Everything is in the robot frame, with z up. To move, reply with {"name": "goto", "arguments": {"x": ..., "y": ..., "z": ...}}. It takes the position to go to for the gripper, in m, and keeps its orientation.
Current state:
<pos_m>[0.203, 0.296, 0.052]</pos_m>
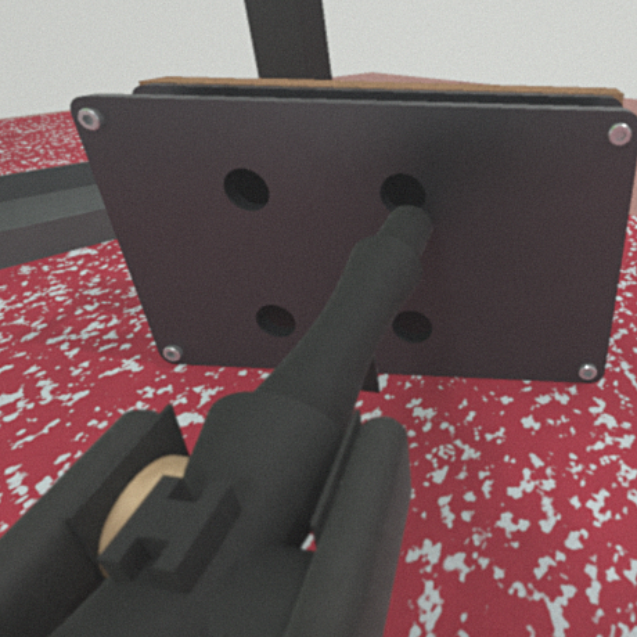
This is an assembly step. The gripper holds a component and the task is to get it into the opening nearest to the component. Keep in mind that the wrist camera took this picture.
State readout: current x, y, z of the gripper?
[0.203, 0.296, 0.052]
